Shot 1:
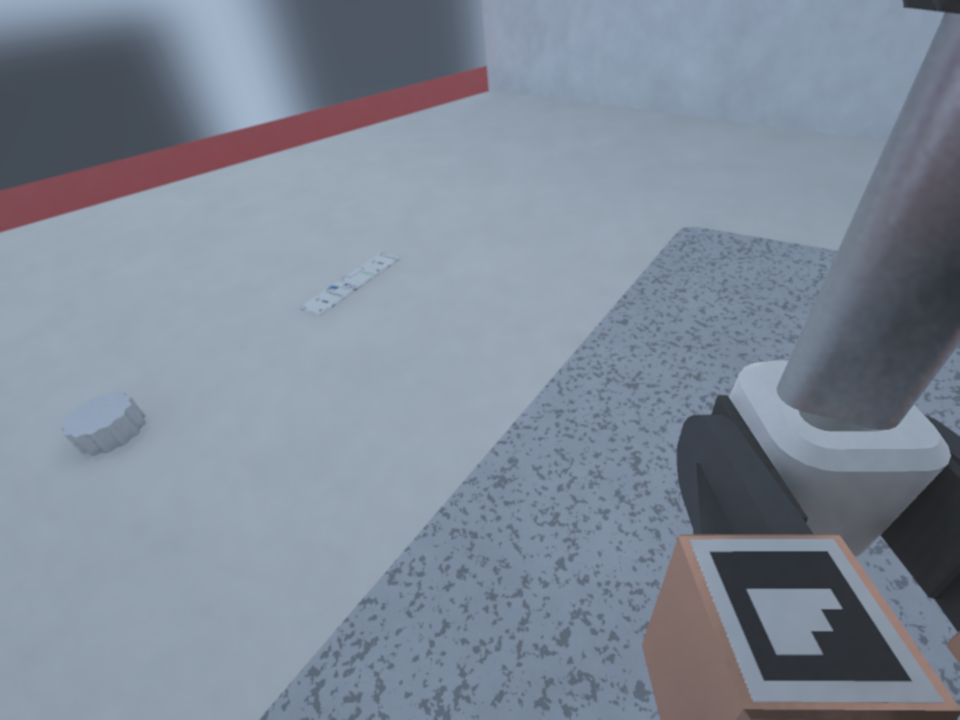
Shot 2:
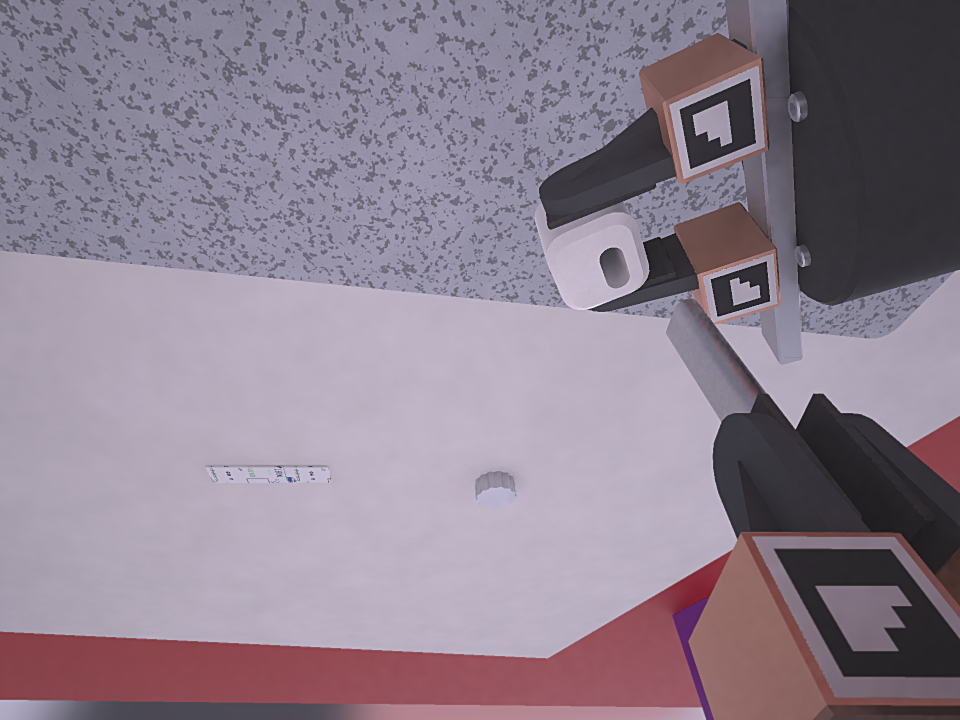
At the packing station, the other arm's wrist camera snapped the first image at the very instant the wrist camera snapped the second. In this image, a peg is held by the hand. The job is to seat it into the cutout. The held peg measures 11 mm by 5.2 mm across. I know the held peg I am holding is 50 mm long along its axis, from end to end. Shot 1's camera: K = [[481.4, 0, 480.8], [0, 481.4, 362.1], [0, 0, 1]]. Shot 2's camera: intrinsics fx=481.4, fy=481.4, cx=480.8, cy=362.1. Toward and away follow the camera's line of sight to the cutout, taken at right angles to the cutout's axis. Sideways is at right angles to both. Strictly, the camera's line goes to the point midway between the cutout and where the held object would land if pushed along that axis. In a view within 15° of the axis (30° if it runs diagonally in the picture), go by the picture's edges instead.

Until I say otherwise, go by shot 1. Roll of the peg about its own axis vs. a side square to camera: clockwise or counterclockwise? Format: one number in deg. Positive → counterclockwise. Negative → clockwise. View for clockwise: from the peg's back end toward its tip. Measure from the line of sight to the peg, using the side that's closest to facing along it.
16.7
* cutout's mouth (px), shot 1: x=843, y=416
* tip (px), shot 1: x=835, y=402
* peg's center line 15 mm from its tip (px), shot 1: x=907, y=281
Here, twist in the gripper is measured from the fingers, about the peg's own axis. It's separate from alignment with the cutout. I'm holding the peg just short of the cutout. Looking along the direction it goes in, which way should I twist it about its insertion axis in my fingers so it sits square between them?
Counterclockwise
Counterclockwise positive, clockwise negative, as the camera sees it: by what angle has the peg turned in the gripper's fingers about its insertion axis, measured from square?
-2.3°
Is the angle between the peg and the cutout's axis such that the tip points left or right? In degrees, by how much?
1.0° right
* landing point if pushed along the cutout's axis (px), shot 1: x=791, y=472
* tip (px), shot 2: x=681, y=318
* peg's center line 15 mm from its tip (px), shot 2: x=713, y=365
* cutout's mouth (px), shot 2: x=614, y=268
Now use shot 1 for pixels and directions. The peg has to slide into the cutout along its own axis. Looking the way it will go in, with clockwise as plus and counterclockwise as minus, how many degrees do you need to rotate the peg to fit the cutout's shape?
-26.9°
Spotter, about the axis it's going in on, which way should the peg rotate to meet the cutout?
Counterclockwise
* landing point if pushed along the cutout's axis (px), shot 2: x=664, y=290
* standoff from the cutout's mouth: 12 mm
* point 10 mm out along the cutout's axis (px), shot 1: x=881, y=358
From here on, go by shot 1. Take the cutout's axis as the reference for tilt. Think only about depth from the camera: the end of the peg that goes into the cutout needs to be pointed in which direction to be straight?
Toward the camera
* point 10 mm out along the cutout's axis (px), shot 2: x=626, y=292
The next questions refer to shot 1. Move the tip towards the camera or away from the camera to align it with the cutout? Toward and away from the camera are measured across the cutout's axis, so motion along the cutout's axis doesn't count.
away
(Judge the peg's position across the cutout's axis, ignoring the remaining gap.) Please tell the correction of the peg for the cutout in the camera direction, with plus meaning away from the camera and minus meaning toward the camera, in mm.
+14 mm
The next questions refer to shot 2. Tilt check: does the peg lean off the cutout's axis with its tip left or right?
left
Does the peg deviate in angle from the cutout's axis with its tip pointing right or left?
left
